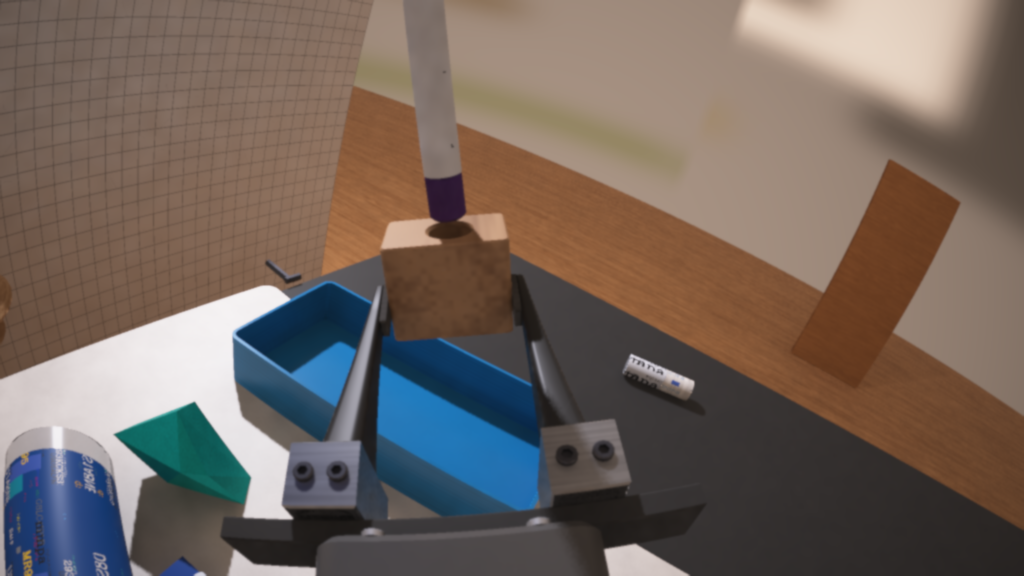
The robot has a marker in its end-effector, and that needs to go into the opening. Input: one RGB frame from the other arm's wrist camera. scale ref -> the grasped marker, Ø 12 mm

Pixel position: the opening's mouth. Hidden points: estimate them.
(449, 229)
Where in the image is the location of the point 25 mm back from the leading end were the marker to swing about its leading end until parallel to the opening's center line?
(442, 141)
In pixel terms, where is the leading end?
(448, 216)
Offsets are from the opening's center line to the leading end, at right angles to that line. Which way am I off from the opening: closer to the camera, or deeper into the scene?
Deeper into the scene.
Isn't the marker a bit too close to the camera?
No
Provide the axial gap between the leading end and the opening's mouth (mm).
2
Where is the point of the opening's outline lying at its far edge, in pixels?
(448, 221)
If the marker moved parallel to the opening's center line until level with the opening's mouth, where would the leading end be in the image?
(449, 223)
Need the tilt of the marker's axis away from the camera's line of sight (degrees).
70
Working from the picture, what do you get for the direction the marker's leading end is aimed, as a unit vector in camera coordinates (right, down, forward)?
[0.07, 0.87, 0.48]
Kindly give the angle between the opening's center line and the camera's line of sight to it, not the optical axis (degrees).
68
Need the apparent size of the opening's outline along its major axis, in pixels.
43
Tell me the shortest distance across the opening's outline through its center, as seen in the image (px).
16
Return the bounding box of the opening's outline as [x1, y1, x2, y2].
[428, 221, 470, 237]
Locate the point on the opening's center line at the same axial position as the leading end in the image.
(448, 222)
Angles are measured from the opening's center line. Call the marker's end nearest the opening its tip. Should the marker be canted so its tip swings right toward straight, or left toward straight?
Left
